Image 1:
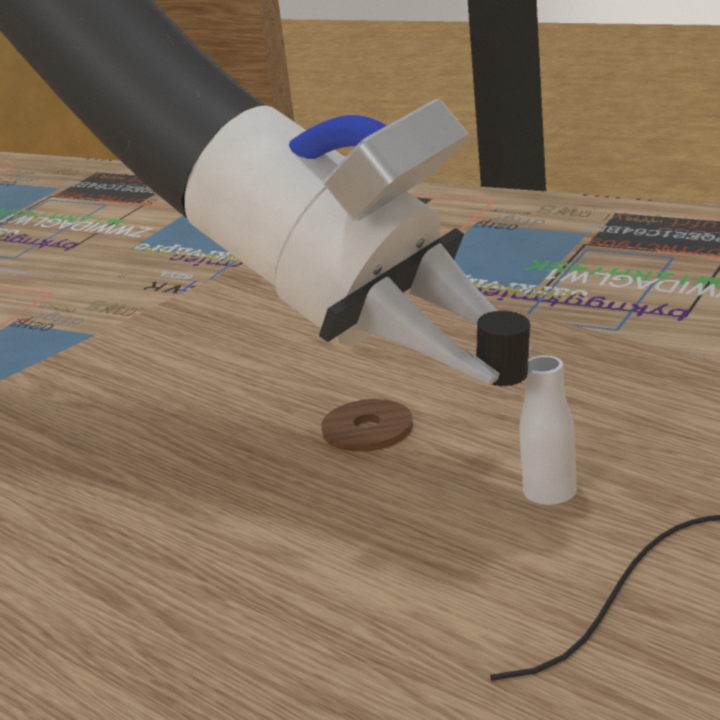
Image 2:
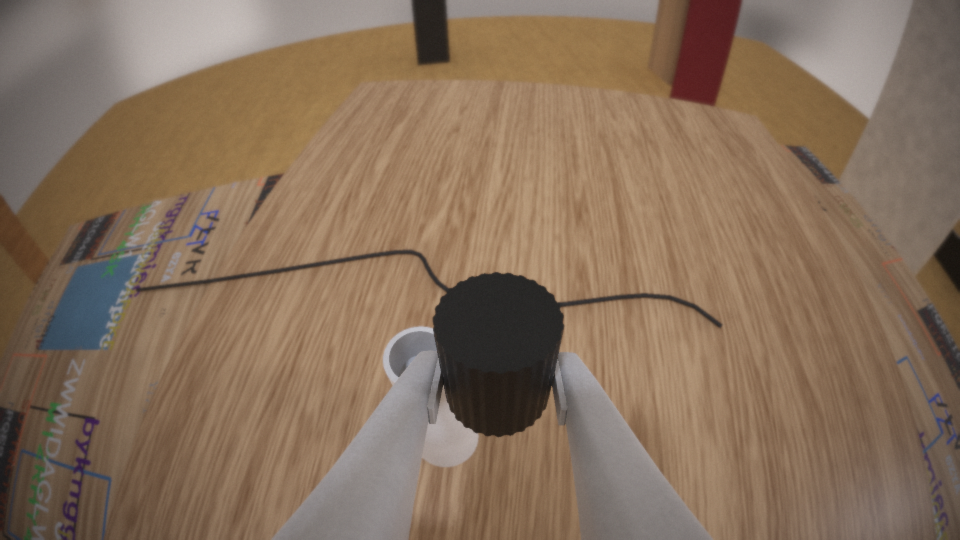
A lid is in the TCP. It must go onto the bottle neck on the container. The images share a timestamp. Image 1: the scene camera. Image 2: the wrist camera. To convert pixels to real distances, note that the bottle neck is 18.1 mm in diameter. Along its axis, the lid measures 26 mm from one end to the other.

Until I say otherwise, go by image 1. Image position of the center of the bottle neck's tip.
(543,364)

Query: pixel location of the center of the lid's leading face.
(501,373)

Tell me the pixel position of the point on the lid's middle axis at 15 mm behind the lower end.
(502,344)

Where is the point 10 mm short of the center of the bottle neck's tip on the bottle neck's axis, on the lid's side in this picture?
(542,344)

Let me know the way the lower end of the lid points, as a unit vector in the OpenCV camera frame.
[0.02, 0.87, 0.50]

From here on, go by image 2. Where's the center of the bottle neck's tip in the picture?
(417,356)

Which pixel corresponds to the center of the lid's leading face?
(497,390)

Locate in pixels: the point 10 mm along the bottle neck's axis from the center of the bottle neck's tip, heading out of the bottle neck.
(410,335)

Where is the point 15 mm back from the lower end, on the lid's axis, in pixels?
(498,352)

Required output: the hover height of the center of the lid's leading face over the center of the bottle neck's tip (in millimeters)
3

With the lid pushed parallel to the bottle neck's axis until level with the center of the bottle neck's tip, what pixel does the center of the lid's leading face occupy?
(497,394)

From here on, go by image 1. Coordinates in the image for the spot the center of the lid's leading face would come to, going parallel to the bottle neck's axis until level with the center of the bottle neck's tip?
(502,378)

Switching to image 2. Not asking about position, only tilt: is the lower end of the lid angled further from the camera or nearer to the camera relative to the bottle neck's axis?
nearer

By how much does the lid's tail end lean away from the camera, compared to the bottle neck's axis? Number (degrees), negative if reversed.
6

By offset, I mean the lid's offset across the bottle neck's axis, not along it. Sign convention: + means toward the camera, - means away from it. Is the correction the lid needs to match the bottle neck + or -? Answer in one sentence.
The correction is -.

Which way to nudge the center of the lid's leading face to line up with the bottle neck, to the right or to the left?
left

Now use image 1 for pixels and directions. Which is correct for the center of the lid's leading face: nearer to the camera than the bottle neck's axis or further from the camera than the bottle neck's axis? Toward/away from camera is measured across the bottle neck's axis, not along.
nearer
